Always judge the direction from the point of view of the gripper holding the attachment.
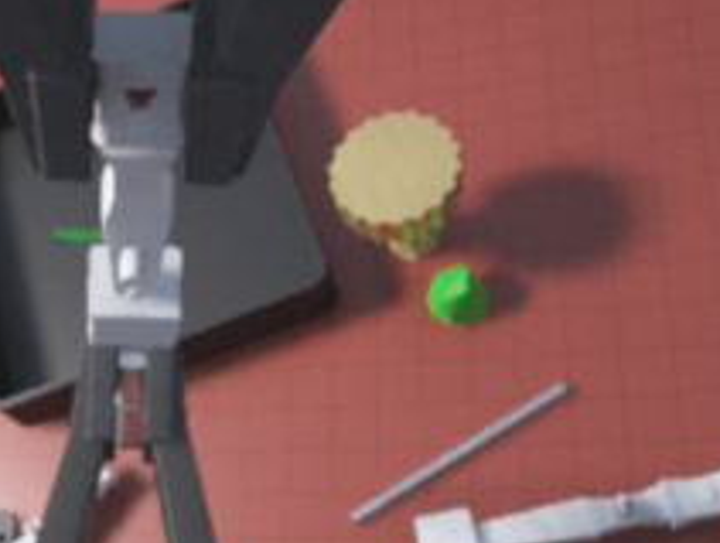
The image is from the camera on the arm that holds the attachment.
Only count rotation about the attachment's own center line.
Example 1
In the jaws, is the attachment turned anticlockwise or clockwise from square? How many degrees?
0°
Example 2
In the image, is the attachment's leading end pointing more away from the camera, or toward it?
Away
